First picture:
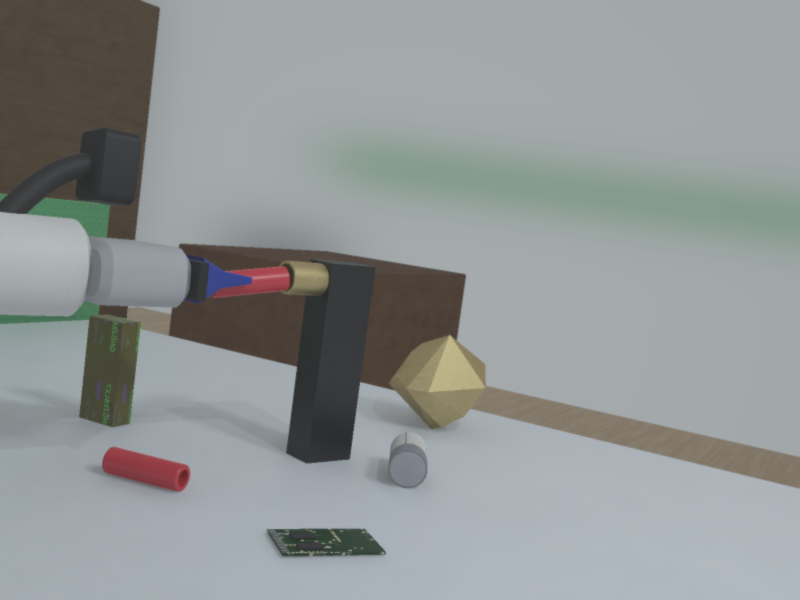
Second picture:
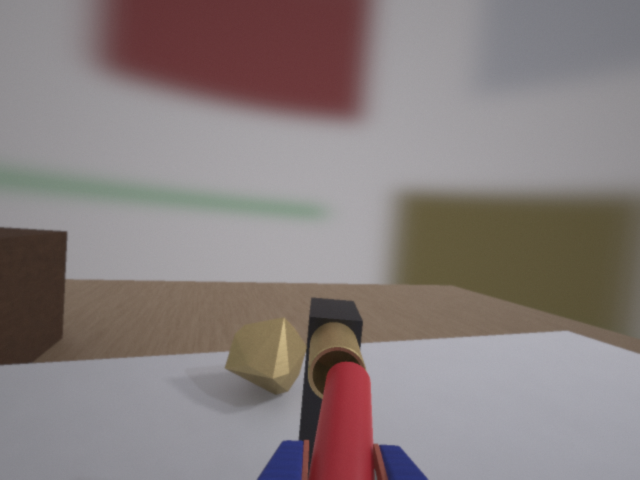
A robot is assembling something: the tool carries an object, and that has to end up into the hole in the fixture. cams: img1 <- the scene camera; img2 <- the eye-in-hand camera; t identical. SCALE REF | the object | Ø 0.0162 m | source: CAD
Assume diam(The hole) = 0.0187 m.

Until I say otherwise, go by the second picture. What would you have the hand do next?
Tilt the object's back end 9° right and 7° toward the camera, pivoting on its tip. Shift the object 0.0036 m left and 0.0013 m toward the camera. Then guide it straight in.
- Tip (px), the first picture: (284, 278)
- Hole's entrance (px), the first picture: (285, 277)
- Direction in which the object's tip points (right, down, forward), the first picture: [0.84, -0.10, 0.54]
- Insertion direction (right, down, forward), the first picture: [0.75, 0.04, 0.66]
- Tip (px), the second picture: (348, 381)
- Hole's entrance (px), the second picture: (337, 374)
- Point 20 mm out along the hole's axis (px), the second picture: (341, 407)
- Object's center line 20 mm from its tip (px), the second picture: (345, 425)
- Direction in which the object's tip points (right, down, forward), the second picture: [0.14, -0.19, 0.97]
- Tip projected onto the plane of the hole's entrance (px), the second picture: (347, 376)
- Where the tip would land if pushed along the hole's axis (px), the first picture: (288, 278)
